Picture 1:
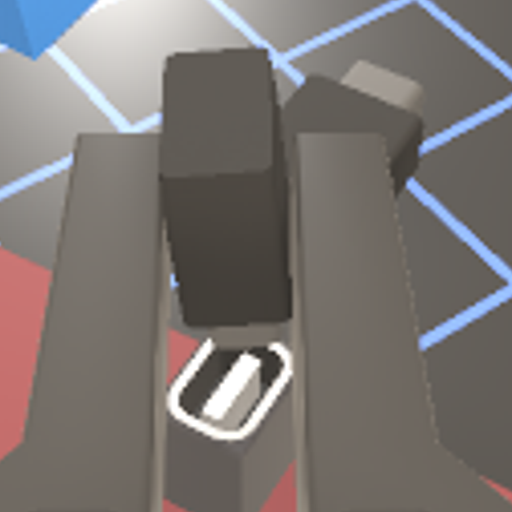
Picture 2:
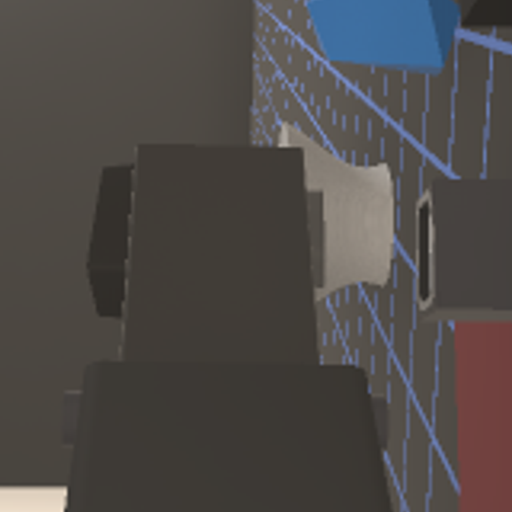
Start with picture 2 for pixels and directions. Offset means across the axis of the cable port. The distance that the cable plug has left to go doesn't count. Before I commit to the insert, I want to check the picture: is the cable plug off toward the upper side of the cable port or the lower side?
It's off toward the upper side in the picture.

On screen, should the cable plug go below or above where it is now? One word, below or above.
below

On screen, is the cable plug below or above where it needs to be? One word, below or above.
above

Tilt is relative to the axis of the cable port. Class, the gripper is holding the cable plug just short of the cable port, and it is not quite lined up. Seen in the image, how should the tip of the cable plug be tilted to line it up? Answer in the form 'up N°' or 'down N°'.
down 1.6°

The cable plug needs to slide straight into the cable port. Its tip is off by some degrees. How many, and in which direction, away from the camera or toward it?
6.6 degrees, toward the camera.

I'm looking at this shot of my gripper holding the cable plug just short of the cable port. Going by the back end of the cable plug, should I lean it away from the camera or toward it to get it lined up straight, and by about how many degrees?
Toward the camera, 6.6°

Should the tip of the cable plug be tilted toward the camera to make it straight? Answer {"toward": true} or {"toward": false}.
{"toward": false}
